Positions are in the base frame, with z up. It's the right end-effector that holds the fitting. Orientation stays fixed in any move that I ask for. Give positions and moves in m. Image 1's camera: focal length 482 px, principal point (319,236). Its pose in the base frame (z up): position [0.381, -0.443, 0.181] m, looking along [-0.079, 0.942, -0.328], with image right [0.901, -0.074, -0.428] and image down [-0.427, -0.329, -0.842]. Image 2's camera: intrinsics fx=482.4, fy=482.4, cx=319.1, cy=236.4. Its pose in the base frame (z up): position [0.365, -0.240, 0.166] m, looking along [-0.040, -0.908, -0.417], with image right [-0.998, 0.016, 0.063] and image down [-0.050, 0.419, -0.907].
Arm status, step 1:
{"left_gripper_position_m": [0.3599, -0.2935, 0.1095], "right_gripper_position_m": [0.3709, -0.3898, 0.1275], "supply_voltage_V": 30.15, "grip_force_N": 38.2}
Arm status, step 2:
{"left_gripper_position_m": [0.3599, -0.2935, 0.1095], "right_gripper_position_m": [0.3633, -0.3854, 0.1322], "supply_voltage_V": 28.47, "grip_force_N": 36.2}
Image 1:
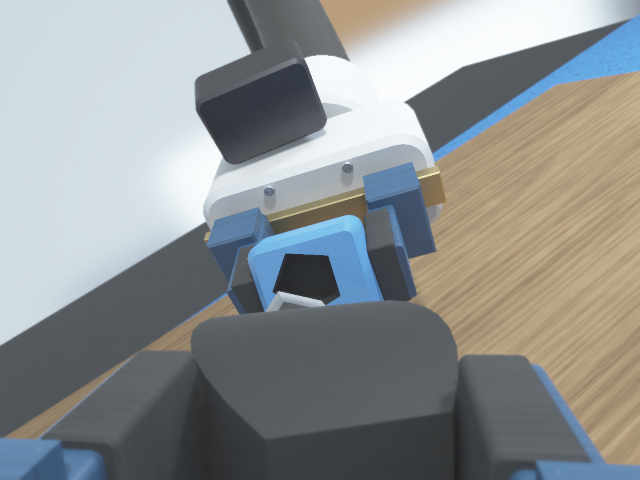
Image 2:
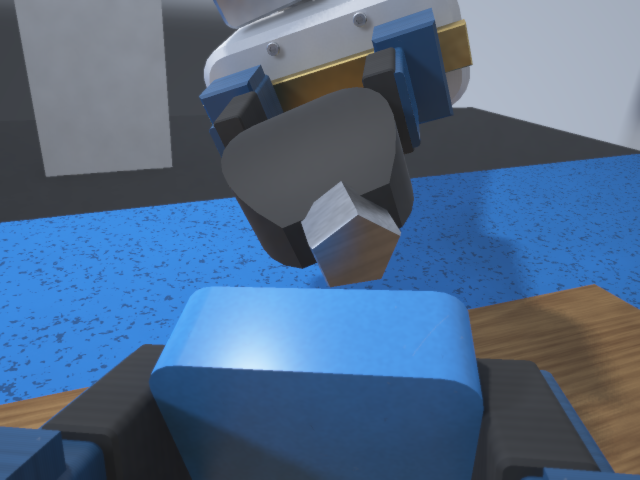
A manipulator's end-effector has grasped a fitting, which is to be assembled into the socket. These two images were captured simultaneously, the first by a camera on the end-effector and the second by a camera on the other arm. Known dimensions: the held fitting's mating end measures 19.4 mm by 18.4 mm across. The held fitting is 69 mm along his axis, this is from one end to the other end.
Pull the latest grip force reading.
36.2 N

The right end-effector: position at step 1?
[0.3709, -0.3898, 0.1275]

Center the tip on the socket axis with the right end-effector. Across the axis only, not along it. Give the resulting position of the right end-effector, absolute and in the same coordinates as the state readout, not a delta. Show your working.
Now at [0.3633, -0.3854, 0.1322]
Move by [0.0004, 0.0005, 0.0027]
x: 0.3633 + 0.0004 = 0.3637
y: -0.3854 + 0.0005 = -0.3849
z: 0.1322 + 0.0027 = 0.1349
=> [0.3637, -0.3849, 0.1349]

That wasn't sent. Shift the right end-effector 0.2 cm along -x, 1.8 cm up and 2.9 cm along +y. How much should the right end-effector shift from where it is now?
[-0.0020, 0.0290, 0.0180]
